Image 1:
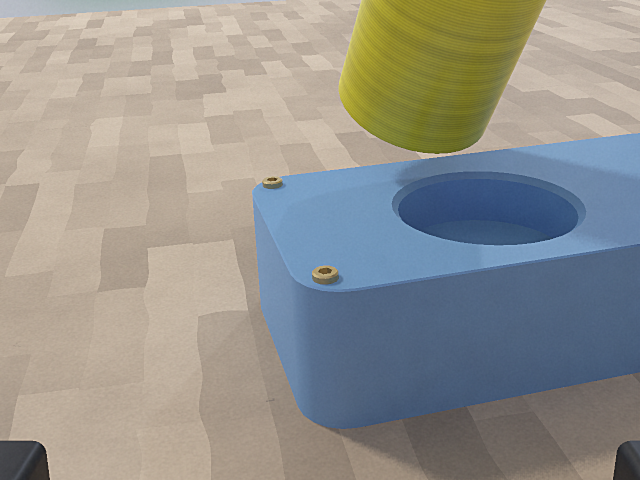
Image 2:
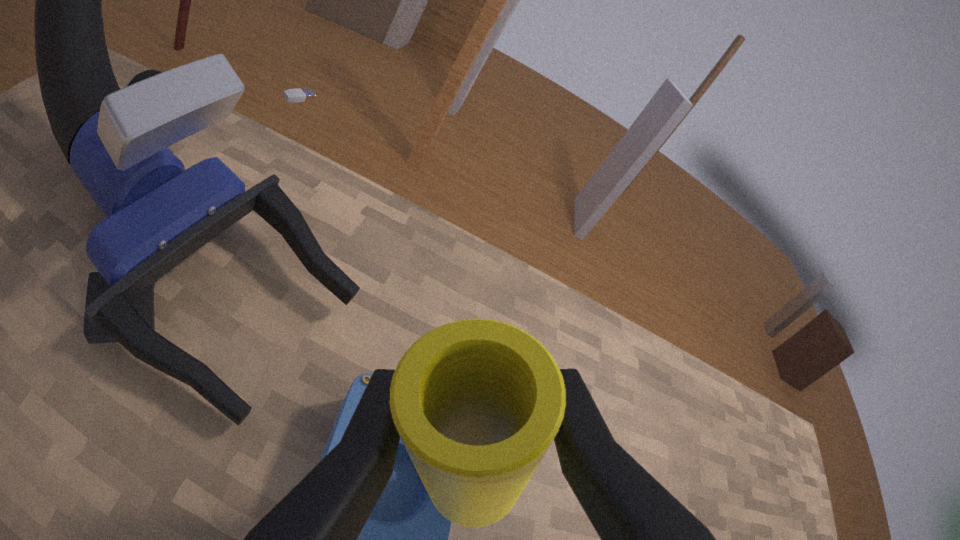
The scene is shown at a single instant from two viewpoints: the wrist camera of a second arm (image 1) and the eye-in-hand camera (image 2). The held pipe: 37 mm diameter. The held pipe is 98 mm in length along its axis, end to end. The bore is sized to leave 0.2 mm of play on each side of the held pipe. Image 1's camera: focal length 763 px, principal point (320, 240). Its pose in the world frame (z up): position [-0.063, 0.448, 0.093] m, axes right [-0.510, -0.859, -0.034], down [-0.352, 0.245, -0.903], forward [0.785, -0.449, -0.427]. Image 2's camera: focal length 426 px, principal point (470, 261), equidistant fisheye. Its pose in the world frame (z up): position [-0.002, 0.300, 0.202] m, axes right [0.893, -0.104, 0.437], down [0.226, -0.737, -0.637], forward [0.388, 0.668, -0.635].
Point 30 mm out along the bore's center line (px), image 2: (410, 460)
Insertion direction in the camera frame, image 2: [-0.44, 0.64, 0.63]
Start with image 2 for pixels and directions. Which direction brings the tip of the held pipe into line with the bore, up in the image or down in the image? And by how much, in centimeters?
0.11 cm up
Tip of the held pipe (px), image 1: (413, 101)
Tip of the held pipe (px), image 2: (474, 484)
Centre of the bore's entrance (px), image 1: (486, 204)
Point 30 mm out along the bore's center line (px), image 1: (495, 62)
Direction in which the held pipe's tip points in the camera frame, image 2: [0.00, 0.66, 0.75]
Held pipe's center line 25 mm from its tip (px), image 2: (474, 471)
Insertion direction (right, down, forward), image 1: [0.03, 0.90, 0.43]
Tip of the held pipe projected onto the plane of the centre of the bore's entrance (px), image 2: (459, 492)
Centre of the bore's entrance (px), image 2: (386, 478)
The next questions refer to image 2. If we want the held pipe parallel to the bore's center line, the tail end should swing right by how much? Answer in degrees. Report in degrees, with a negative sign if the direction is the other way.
26
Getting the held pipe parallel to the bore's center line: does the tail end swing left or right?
Right
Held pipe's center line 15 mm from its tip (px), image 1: (432, 49)
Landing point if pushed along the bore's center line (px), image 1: (412, 158)
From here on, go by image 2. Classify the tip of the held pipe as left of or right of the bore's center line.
Right
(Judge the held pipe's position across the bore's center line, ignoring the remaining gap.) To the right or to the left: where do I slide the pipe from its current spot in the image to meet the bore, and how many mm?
To the left, 33.0 mm
